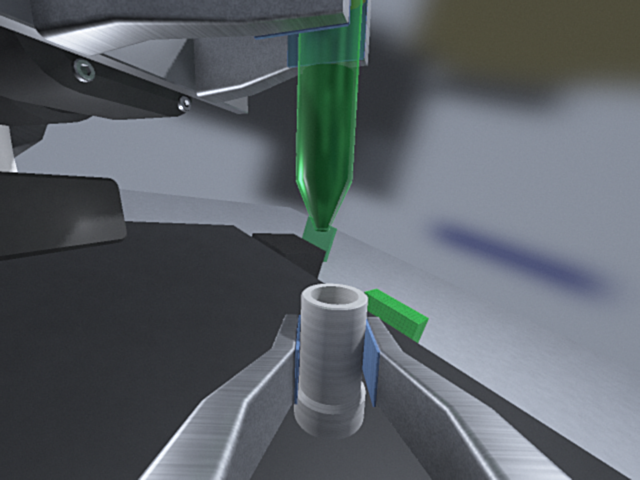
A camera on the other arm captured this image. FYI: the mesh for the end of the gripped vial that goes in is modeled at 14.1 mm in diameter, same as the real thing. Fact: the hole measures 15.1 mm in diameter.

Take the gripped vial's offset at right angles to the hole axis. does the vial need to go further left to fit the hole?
no
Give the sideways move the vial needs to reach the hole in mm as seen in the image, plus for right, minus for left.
+4.4 mm
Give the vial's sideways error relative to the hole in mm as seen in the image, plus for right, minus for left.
-4.4 mm
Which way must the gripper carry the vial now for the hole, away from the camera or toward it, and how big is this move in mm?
Away from the camera, 11.7 mm.
